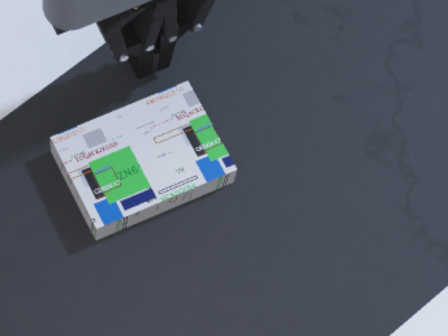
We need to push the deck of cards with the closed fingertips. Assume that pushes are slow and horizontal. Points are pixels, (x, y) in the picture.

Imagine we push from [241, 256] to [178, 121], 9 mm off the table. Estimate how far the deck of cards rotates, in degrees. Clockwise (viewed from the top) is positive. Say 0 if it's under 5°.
-45
